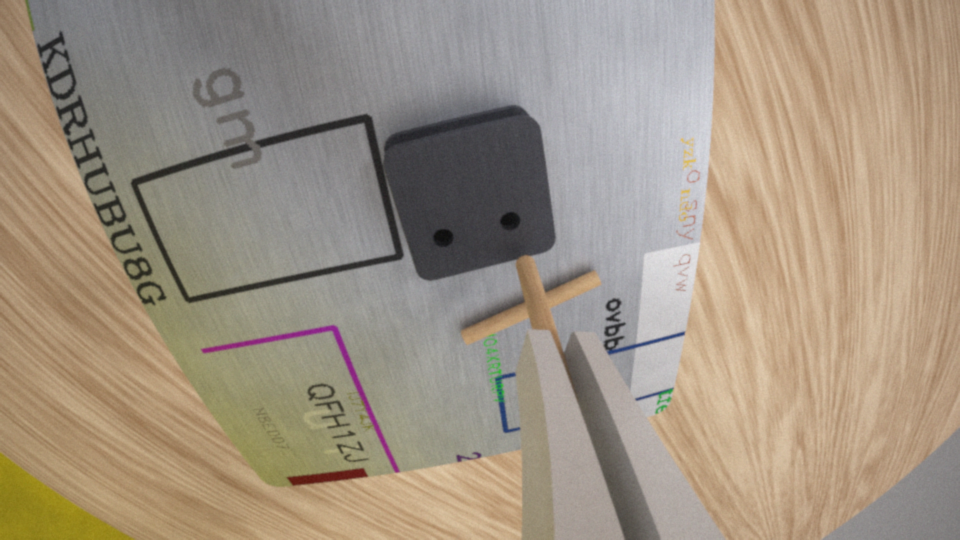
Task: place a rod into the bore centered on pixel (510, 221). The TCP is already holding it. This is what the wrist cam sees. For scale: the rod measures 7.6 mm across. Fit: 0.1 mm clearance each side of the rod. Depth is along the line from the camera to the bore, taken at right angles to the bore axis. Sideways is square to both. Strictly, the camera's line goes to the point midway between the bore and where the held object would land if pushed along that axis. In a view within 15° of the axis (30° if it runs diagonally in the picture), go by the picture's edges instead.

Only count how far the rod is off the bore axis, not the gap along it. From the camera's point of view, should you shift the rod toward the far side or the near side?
The near side
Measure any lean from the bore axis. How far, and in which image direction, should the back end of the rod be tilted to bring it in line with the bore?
4° to the right
